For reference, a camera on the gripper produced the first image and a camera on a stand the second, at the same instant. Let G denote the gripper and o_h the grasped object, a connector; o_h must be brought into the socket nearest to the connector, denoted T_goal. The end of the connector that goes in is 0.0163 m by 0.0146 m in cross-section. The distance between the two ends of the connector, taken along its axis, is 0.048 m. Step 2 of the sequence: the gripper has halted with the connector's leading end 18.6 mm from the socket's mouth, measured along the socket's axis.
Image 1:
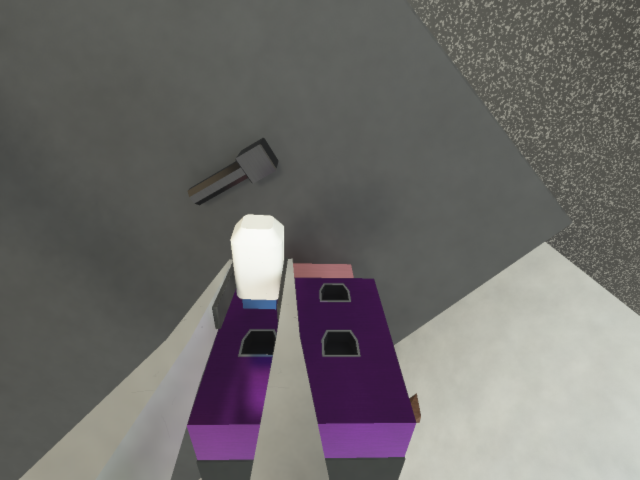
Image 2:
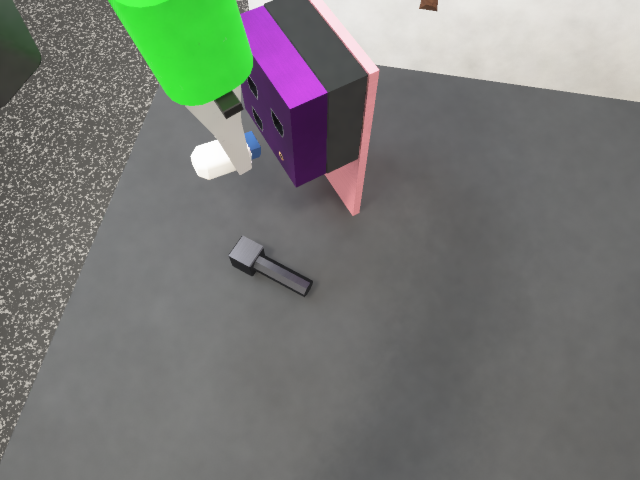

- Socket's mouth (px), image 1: (260, 342)
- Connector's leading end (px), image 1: (261, 298)
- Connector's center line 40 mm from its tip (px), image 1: (258, 236)
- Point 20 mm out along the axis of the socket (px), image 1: (257, 313)
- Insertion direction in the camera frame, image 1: [-0.04, 0.87, 0.50]
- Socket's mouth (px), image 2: (277, 124)
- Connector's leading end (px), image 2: (256, 145)
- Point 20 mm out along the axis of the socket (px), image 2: (252, 135)
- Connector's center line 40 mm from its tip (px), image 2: (205, 162)
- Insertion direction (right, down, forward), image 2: [0.87, -0.44, 0.22]
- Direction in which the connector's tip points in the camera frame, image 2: [0.88, -0.36, 0.30]
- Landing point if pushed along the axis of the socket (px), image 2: (278, 135)
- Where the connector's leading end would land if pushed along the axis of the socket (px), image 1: (263, 323)
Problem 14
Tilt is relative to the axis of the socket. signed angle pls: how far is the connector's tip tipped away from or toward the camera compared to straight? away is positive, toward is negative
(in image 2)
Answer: +4°
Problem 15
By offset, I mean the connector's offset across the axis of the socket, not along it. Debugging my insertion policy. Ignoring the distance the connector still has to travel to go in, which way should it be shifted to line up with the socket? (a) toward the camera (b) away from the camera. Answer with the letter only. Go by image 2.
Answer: a
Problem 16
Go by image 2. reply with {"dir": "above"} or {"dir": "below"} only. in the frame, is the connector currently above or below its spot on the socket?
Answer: {"dir": "below"}
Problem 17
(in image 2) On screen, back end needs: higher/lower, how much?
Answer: Lower, 5°
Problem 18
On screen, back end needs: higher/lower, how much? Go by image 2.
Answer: Lower, 5°
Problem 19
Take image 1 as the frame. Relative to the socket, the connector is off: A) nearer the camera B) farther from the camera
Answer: B
